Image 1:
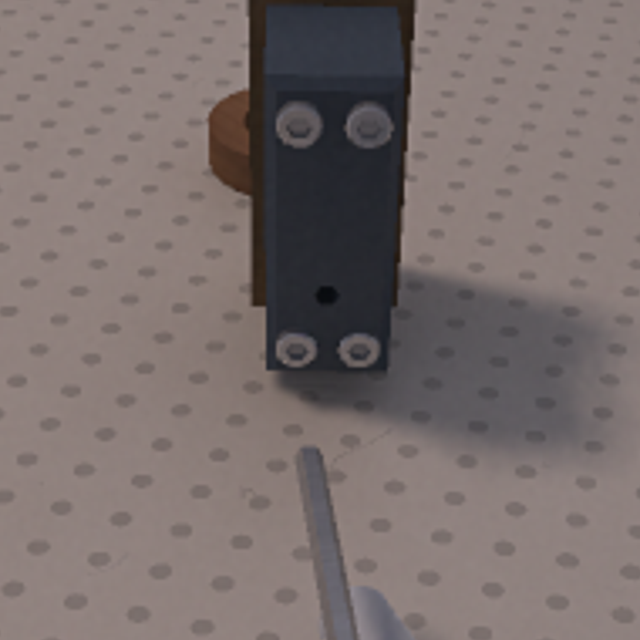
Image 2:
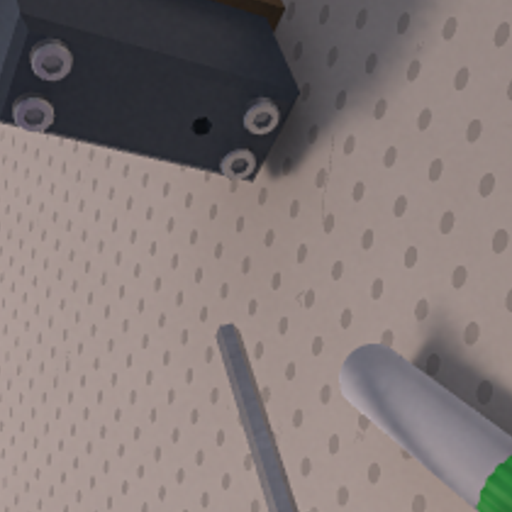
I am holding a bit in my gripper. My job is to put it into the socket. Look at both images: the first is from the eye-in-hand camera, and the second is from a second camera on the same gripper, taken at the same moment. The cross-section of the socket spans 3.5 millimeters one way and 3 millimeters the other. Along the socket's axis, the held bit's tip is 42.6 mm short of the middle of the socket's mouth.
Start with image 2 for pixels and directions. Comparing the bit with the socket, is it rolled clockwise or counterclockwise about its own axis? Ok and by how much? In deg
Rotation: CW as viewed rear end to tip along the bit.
Unclear from this view: somewhere between 14° clockwise and 18° counterclockwise. I'd look again from closer, or from another side.
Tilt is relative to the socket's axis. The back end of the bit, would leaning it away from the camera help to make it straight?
Yes
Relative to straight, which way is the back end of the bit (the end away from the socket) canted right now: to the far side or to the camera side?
Camera side
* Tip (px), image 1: (308,455)
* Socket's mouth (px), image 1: (326,295)
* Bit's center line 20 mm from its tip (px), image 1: (327,558)
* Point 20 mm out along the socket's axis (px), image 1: (329,381)
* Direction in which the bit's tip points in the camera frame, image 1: [-0.11, -0.62, 0.77]
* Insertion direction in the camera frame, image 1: [-0.02, -0.69, 0.72]
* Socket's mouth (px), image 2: (201,126)
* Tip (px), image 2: (227,332)
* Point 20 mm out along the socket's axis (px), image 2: (233,211)
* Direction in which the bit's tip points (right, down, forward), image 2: [-0.23, -0.73, 0.65]
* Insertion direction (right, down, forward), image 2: [-0.27, -0.80, 0.54]
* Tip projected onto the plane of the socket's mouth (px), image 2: (160,133)
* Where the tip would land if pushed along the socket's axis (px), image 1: (306,258)
